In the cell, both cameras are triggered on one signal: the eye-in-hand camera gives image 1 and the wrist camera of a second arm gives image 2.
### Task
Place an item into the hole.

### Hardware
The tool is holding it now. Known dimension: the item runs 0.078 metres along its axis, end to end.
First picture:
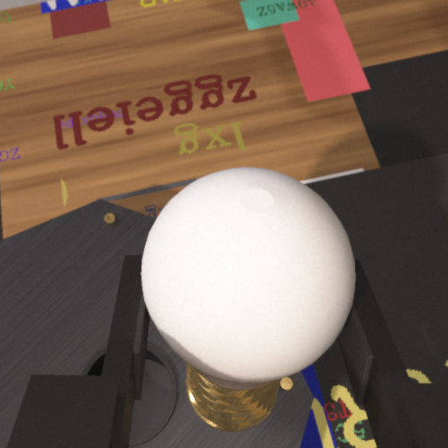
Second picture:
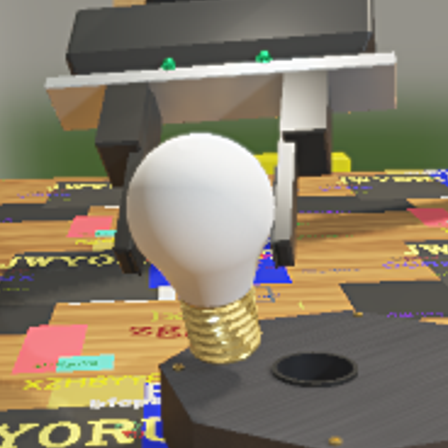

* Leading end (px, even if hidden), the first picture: (230, 388)
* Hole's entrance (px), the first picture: (126, 391)
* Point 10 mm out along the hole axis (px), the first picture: (120, 387)
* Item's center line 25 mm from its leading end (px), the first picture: (237, 343)
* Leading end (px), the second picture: (225, 342)
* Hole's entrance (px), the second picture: (315, 366)
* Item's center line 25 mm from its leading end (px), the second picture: (215, 285)
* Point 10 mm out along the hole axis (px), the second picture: (315, 340)
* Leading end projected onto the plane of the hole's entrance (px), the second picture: (226, 363)
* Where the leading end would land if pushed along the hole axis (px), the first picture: (230, 391)
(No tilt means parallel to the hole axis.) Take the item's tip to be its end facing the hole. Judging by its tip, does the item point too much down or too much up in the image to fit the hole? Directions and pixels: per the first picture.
down
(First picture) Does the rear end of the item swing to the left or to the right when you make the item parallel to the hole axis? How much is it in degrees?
4° left
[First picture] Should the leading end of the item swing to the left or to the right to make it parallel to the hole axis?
Right
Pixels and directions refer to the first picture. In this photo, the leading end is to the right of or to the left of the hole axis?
Right
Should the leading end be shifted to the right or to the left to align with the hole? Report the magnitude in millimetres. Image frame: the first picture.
31 mm left
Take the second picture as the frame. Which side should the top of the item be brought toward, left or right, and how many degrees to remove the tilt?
Right, 6°
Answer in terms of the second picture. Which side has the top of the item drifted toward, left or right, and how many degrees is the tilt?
Left, 6°
